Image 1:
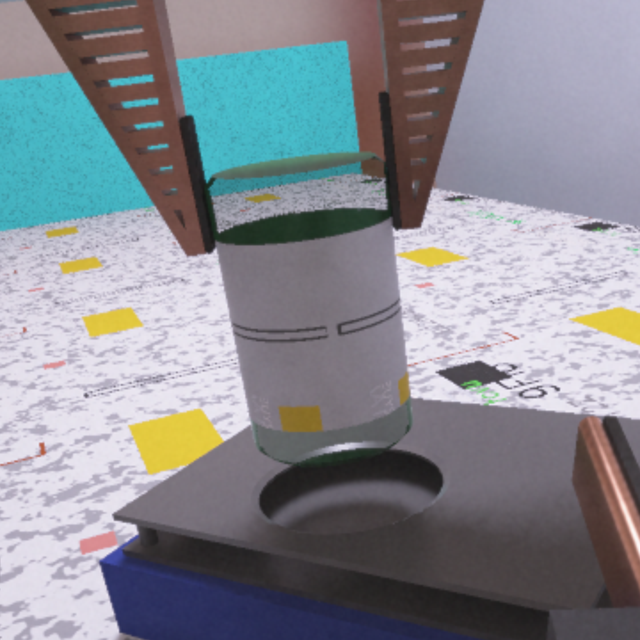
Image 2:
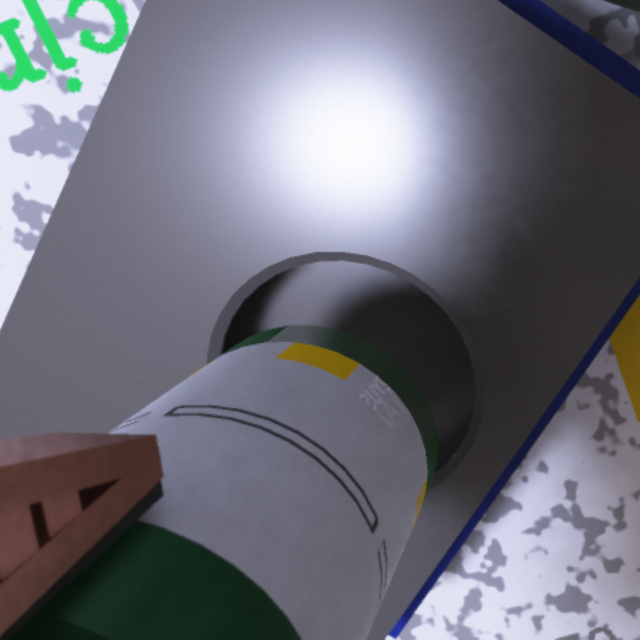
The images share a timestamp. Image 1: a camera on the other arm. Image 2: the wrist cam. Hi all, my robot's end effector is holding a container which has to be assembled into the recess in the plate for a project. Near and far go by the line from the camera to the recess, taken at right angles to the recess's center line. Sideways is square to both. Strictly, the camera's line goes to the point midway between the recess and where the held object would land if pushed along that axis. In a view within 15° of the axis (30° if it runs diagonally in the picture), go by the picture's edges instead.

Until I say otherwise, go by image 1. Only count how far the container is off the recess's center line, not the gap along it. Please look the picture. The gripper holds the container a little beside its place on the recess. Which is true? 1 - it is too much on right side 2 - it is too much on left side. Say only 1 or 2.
2
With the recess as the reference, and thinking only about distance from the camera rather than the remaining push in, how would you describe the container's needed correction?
Further from the camera
